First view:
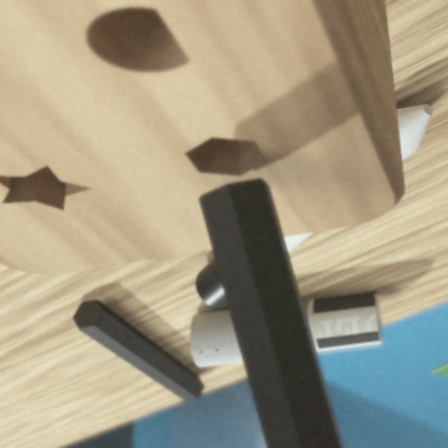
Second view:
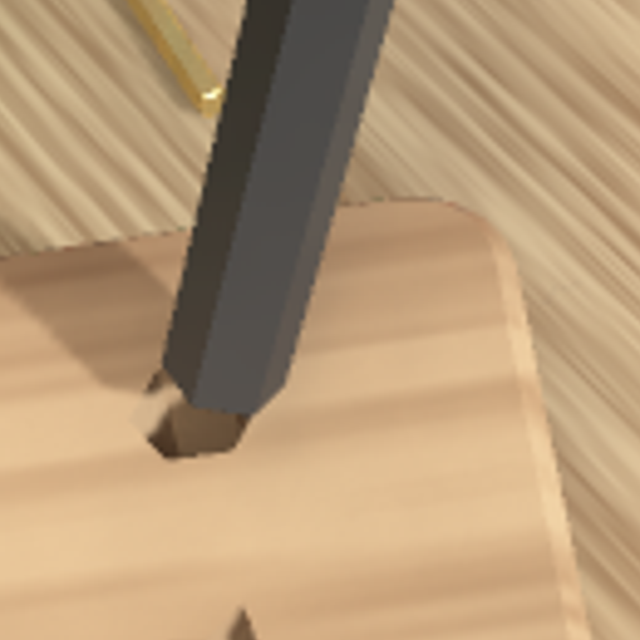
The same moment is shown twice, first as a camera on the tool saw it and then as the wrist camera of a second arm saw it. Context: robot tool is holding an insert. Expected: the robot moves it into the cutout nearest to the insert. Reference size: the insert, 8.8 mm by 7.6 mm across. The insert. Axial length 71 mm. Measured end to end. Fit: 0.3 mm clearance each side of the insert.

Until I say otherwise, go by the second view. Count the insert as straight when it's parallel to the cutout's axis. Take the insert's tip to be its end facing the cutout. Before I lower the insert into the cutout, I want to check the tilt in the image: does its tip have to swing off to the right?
Yes

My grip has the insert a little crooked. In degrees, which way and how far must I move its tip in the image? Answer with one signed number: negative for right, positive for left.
-20.5°

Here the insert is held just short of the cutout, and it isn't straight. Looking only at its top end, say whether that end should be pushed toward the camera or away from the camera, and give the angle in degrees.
Toward the camera, 7.0°

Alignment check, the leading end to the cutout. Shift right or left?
Left

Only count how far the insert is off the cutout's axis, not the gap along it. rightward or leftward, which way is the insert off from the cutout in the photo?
rightward

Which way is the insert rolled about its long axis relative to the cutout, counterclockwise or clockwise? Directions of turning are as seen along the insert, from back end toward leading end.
Clockwise

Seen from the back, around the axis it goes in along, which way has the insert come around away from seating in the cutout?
Clockwise
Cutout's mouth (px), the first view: (226,157)
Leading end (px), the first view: (233,189)
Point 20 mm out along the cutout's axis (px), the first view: (227,320)
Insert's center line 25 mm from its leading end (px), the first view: (292,399)
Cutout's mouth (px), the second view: (195,409)
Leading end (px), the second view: (222,378)
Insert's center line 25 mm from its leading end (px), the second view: (299,84)
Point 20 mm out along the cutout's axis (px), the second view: (148,220)
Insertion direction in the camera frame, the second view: [0.07, 0.52, 0.85]
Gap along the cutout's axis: 3 mm
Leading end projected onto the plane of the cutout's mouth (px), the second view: (228,404)
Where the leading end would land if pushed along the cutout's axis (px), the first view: (233,166)
